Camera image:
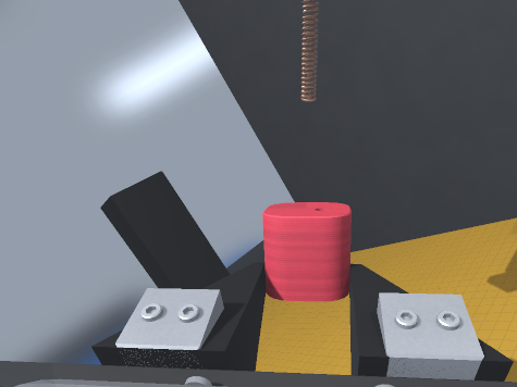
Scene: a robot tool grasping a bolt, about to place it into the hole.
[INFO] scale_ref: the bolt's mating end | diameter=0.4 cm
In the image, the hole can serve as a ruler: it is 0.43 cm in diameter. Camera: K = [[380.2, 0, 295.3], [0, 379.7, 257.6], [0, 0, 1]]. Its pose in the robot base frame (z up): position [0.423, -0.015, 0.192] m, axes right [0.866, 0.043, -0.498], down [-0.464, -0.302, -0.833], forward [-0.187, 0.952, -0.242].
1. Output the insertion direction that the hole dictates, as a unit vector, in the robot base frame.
[-0.48, 0.00, -0.88]
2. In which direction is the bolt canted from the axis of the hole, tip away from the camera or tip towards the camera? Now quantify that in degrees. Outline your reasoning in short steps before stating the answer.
If it were straight, the bolt would be seen about 95° from end-on
It's seen about 74° from end-on
Its rear end leans 95 - 74 = 21° towards the camera, so its tip points away from the camera
Answer: away, 21 deg
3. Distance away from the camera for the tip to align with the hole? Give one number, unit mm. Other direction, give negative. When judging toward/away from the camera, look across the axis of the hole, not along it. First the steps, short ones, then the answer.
Tip at [308, 99], hole at [322, 209]
Gap along the axis ≈ 29.1 mm
Pushed straight in, it lands at [309, 212]
Its miss has a component of 2.4 px towards the camera
Scale that way ≈ 0.65 px/mm
Offset = 2.4 / 0.65 = 3.7 mm
Answer: +3.7
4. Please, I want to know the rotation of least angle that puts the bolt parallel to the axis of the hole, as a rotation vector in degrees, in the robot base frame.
[-18, -2, 10]
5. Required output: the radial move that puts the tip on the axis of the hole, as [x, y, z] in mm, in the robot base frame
[3.2, 3.7, -1.8]
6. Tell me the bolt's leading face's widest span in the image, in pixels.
15 px
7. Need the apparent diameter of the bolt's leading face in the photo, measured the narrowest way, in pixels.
4 px
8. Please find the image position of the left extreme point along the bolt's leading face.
[301, 99]
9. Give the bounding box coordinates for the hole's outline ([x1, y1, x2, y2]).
[314, 208, 329, 210]
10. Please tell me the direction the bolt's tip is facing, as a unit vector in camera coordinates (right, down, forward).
[0.00, 0.78, 0.62]
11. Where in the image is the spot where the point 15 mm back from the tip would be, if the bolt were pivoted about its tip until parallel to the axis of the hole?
[308, 33]
